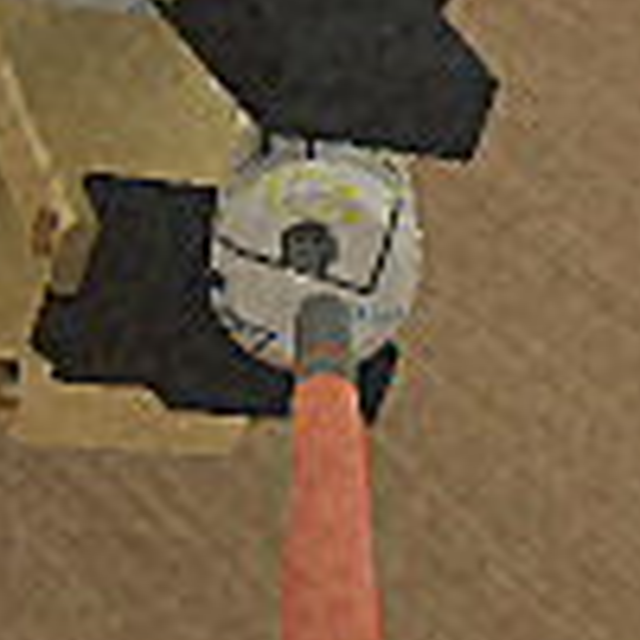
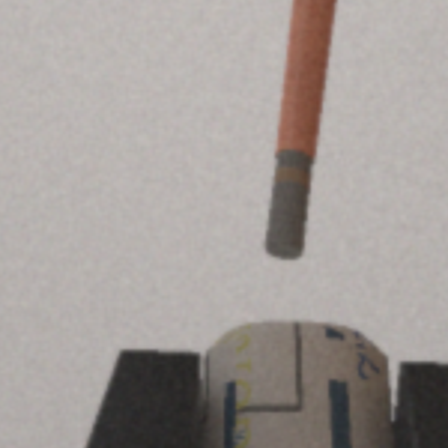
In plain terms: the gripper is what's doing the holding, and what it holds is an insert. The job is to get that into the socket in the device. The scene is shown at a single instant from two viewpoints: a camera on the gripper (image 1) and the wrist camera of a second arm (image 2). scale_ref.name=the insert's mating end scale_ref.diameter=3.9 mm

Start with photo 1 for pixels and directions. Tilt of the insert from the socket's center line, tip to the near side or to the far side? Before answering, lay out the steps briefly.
If it were straight, the insert would be seen about 25° from end-on
It's seen about 33° from end-on
Its back end leans 33 - 25 = 8° to the far side, so its tip points to the near side
Answer: near side
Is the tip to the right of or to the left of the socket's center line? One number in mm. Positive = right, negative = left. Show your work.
Tip at (324, 315), socket at (308, 250)
Gap along the axis ≈ 8.2 mm
Pushed straight in, it lands at (322, 268)
Its miss has a component of 14.1 px right
Scale that way ≈ 13.66 px/mm
Offset = 14.1 / 13.66 = 1.0 mm
Answer: 1.0
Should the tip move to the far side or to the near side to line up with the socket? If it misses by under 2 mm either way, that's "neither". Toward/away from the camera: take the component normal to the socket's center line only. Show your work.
Photo 1: tip at (324, 315), socket at (308, 250)
Photo 2: tip at (283, 251), socket at (275, 336)
Let g be the gap along the axis, d the offset away from photo 1's camera, and s the offset to the right in photo 1
s ≈ 1.0 mm
In photo 1 it looks 4.5 mm out along the axis: 0.39 g + 0.92 d - 0.01 s = 4.5
In photo 2 it looks 7.5 mm out along the axis: 0.96 g - 0.09 d - 0.25 s = 7.5
Solving: g = 8.2 mm, d = 1.4 mm
Answer: neither
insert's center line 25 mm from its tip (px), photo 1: (327, 559)
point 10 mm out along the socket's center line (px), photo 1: (309, 307)
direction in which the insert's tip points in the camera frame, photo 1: [0.09, -0.35, 0.93]
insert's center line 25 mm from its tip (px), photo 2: (309, 43)
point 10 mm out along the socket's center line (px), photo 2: (273, 228)
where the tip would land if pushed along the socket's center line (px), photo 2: (285, 341)
